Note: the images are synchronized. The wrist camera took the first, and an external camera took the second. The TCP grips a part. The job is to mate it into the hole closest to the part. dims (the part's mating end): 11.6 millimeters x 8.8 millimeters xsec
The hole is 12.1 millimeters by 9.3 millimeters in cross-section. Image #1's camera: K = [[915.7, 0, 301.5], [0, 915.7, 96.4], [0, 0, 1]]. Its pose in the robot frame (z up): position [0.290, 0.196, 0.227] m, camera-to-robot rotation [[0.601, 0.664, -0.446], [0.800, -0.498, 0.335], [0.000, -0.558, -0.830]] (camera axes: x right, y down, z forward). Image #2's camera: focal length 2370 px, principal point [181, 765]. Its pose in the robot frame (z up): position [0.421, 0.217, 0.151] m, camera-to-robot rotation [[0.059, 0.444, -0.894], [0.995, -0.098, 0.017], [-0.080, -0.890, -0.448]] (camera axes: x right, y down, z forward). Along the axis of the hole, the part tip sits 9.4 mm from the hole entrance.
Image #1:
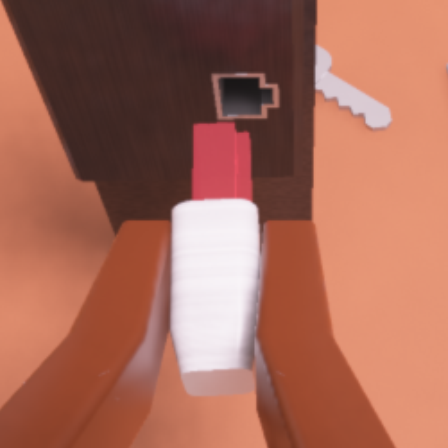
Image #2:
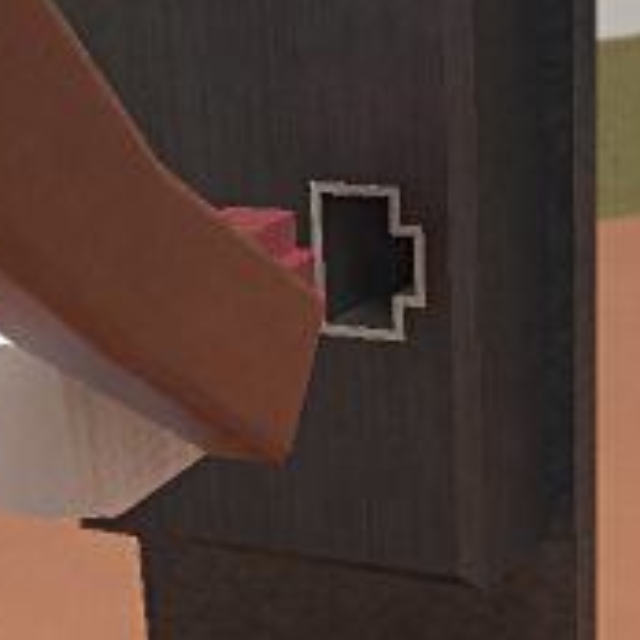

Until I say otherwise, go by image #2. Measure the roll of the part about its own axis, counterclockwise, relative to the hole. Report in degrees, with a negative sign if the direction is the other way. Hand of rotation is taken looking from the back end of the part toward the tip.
0.0
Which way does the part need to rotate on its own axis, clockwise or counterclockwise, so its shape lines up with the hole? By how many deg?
0.0 degrees
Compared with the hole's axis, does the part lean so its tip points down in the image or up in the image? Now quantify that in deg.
Up, 2.1 degrees
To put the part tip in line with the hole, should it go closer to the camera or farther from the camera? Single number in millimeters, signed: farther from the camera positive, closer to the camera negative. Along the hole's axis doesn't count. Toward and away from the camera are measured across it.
-2.8
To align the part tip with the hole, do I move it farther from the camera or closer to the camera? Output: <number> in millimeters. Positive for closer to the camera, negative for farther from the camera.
+2.8
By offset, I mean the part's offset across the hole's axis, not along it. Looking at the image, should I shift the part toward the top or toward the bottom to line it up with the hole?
Shift it toward the bottom of the image.
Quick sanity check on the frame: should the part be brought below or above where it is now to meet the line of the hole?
Below
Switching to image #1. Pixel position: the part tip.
[216, 140]
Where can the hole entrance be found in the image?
[240, 96]
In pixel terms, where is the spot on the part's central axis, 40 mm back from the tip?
[218, 382]
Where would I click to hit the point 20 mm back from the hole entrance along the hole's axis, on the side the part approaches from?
[239, 199]
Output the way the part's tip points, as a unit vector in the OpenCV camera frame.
[-0.06, -0.84, 0.54]
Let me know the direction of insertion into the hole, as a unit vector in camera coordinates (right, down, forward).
[-0.03, -0.83, 0.56]
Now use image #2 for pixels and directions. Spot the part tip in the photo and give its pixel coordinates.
[266, 273]
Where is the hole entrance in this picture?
[357, 261]
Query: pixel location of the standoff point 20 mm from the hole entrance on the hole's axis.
[243, 324]
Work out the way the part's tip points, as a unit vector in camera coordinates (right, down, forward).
[0.50, -0.45, 0.74]
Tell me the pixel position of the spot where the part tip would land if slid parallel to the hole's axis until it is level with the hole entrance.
[319, 245]
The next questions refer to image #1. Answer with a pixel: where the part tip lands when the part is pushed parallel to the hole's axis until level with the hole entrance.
[217, 93]
